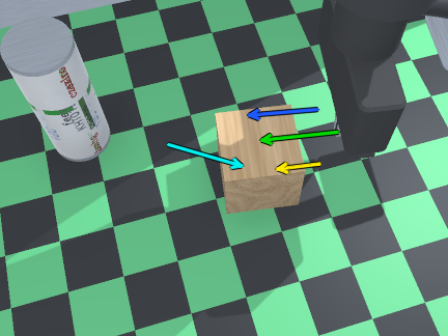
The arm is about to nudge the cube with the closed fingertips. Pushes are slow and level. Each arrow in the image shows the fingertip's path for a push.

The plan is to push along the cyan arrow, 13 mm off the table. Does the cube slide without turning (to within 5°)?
Yes.
